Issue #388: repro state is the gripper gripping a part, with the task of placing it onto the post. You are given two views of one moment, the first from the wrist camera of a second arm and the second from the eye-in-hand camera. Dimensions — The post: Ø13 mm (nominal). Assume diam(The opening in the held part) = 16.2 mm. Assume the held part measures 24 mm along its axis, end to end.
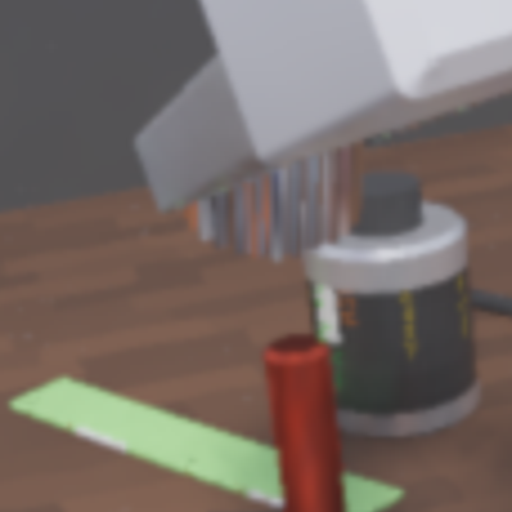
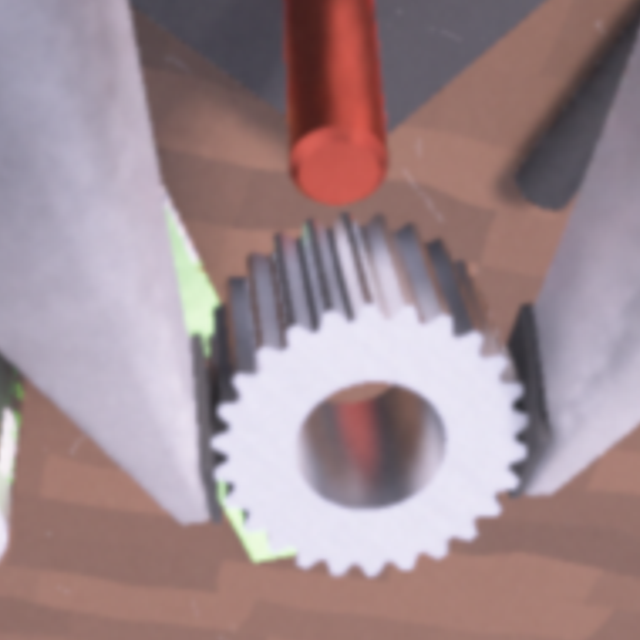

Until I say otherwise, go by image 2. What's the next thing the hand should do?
Tilt the part's rear end 5° left and 18° farther from the camera, pivoting on its leading end. Shift the part 2.9 mm closer to the camera. Then slide it straight on.
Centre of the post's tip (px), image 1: [295, 343]
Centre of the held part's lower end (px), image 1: [272, 206]
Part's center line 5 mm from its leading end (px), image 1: [272, 185]
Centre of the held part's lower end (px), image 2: [347, 343]
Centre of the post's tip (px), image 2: [339, 173]
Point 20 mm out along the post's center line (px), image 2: [345, 281]
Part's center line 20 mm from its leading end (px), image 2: [366, 429]
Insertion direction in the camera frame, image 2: [0.02, -0.77, 0.63]
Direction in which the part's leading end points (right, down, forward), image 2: [-0.03, -0.53, 0.84]
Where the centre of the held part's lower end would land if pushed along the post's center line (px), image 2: [338, 191]
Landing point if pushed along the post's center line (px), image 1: [288, 339]
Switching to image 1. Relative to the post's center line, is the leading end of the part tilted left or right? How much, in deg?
Left, 5°
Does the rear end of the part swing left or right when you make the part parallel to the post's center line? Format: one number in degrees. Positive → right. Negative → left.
-5
